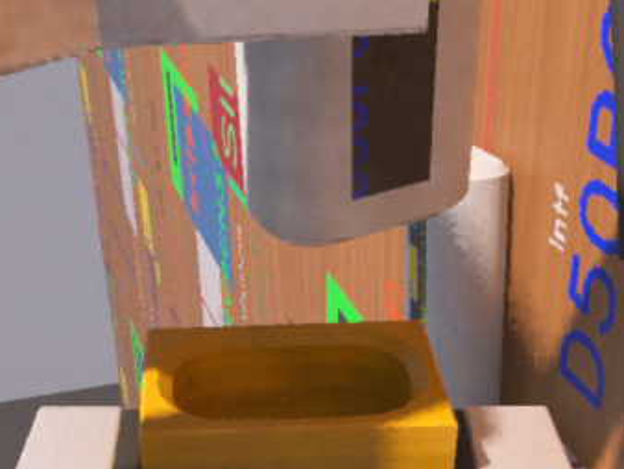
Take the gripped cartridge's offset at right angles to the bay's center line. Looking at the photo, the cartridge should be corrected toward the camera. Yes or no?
Yes
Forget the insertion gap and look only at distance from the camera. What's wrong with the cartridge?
Too far from the camera.
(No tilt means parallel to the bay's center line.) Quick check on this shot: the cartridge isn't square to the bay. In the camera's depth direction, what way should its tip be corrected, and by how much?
Toward the camera, 8°
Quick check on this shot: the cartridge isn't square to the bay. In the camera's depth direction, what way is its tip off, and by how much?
Away from the camera, 8°
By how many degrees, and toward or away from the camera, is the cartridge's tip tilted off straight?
8 degrees, away from the camera.
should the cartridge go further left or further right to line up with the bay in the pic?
further left
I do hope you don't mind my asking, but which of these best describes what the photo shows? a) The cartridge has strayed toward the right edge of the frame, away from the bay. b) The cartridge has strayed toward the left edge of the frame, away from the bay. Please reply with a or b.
a
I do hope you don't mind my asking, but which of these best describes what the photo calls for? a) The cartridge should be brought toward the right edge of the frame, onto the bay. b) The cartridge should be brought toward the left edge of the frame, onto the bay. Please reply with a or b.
b
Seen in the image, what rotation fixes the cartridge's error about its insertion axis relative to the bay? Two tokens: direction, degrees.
clockwise 20
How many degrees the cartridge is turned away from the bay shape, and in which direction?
20° counterclockwise
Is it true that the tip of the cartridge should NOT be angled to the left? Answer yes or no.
no
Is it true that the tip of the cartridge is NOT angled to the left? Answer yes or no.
yes
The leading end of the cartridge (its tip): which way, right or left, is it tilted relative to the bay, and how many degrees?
Right, 2°
